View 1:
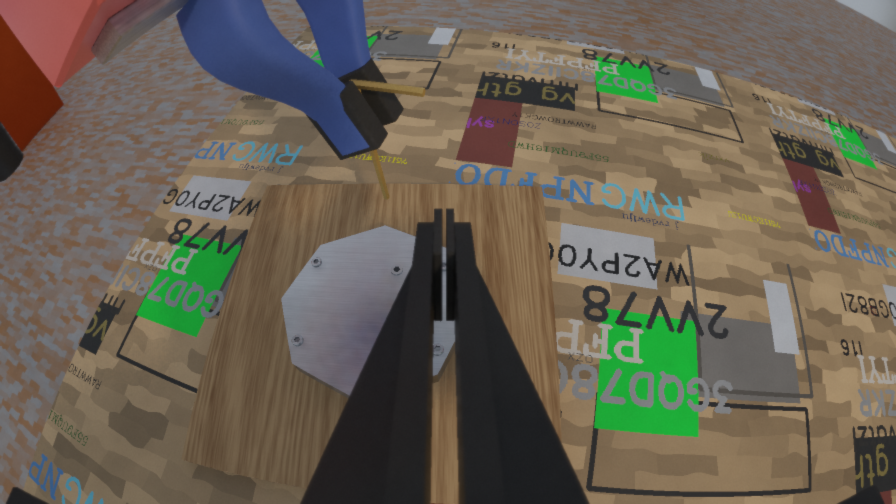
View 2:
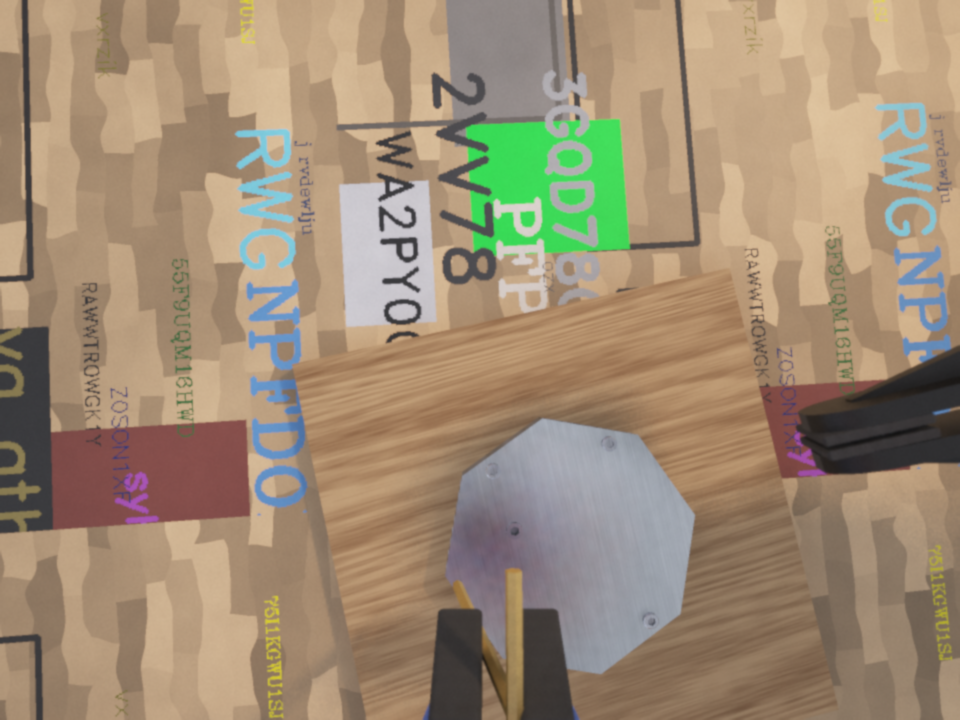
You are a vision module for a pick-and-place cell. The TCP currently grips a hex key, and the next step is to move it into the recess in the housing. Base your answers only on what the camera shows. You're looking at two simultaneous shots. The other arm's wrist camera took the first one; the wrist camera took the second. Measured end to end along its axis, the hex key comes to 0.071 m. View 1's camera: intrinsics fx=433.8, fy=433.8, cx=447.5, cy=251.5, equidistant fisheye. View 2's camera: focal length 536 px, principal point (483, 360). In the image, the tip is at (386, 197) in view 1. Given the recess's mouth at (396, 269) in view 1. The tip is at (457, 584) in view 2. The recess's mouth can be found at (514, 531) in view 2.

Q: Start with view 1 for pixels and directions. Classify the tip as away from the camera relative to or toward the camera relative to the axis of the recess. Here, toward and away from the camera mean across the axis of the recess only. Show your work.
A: View 1: tip at (386, 197), recess at (396, 269)
View 2: tip at (457, 584), recess at (514, 531)
Let g be the gap along the axis, d the offset away from view 1's camera, and s the offset to the right in view 1
s ≈ 2.7 mm
In view 1 it looks 33.4 mm out along the axis: 0.56 g + 0.83 d - 0.01 s = 33.4
In view 2 it looks -21.8 mm across the axis (right is positive): -0.98 d - 0.18 s = -21.8
Solving: g = 27.5 mm, d = 21.7 mm
Answer: away
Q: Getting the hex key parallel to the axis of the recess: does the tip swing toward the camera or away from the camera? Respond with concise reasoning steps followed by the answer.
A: If it were straight, the hex key would be seen about 44° from end-on
It's seen about 35° from end-on
Its back end leans 44 - 35 = 9° toward the camera, so its tip points away from the camera
Answer: toward
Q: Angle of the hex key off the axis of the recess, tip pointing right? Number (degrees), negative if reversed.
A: 3
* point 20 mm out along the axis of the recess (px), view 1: (390, 244)
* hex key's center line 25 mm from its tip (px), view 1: (377, 164)
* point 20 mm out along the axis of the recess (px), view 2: (520, 548)
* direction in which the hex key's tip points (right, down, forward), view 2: [-0.19, 0.09, 0.98]
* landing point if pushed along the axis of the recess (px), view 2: (458, 556)
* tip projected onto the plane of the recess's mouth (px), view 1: (394, 233)
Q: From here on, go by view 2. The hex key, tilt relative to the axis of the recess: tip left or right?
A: left
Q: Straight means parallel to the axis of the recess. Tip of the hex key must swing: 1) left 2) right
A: 2
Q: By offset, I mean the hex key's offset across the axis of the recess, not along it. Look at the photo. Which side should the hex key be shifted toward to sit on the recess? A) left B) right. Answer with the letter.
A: B
